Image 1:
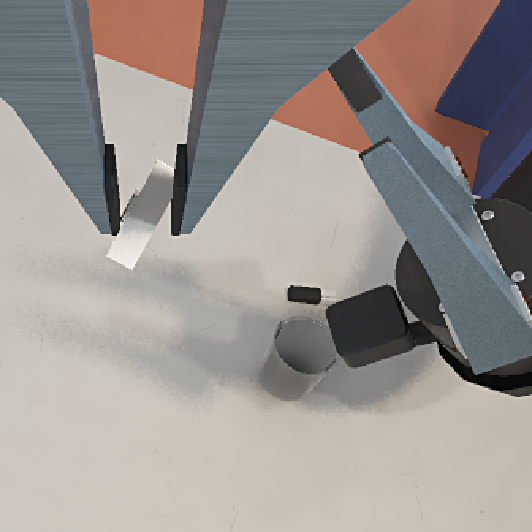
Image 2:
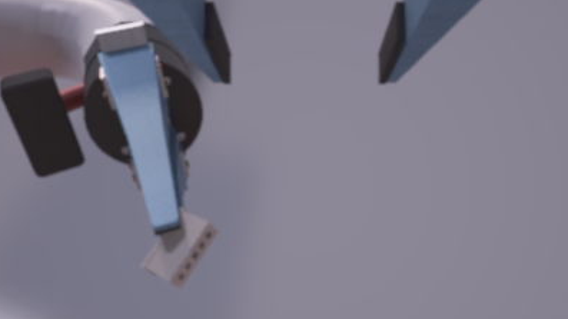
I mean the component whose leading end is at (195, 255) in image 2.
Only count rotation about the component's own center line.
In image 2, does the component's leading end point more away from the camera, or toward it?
toward

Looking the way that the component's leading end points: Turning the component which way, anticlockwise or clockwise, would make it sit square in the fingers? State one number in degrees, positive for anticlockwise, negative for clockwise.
29

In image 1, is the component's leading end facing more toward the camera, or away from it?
away
